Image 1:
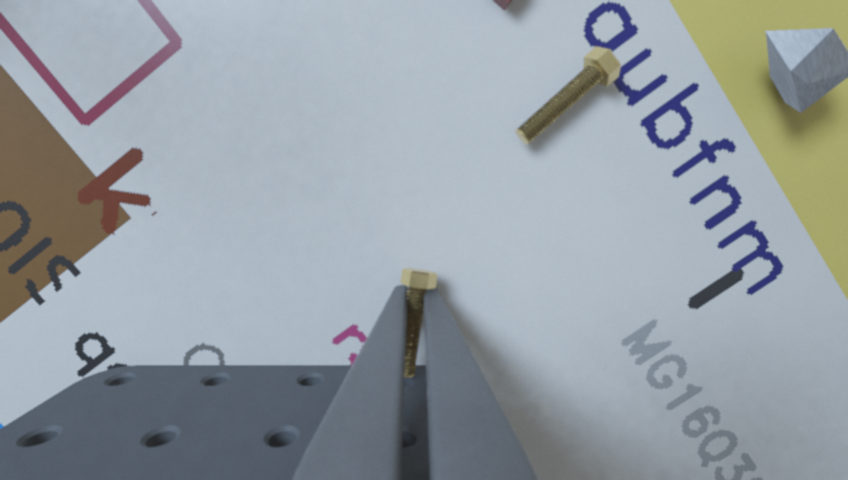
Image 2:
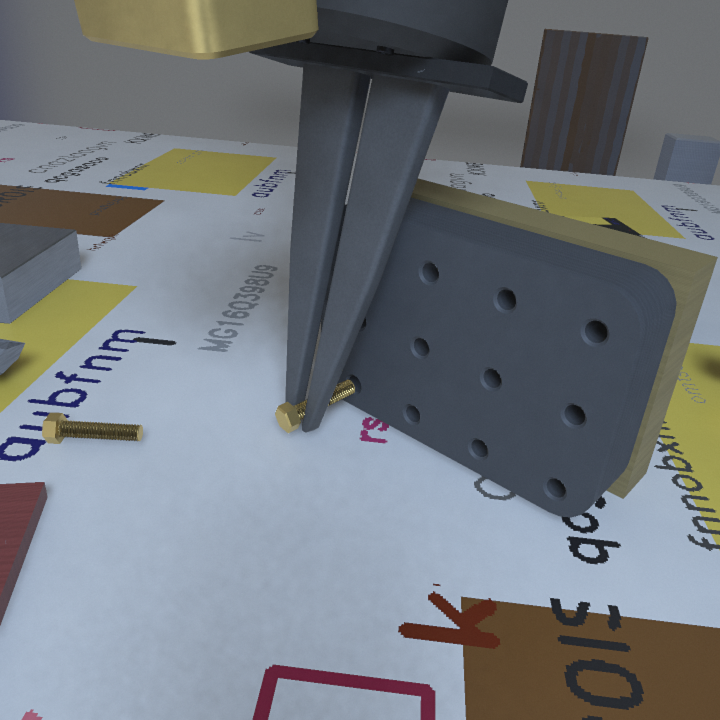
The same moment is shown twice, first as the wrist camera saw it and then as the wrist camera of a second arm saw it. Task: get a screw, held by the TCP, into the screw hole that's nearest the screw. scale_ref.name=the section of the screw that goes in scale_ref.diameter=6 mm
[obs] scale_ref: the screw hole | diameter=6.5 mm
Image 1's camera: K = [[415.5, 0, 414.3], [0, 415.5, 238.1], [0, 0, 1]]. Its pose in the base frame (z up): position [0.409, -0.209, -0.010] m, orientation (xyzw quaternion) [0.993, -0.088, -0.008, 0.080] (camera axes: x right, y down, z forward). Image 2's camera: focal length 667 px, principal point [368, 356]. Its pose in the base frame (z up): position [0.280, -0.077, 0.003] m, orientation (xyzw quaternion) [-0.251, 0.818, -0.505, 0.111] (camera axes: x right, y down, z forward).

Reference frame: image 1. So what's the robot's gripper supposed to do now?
Swing the screw's rear end 8° left and 7° toward the camera, pivoting on its tip. Then slide it straight in.
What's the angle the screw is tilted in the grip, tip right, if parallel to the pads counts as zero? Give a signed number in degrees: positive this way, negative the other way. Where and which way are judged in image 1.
-8
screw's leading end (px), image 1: [405, 374]
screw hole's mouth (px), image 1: [405, 379]
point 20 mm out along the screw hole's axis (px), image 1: [405, 316]
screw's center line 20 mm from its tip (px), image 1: [414, 309]
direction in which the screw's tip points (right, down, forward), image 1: [-0.14, 0.99, 0.03]
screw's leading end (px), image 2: [350, 386]
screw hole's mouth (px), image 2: [353, 384]
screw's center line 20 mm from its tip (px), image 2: [308, 407]
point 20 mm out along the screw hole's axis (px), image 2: [316, 402]
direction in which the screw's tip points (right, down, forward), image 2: [0.77, -0.36, 0.53]
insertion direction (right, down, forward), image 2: [0.66, -0.31, 0.68]
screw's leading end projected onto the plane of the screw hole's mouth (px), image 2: [353, 384]
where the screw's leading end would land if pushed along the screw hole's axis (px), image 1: [405, 379]
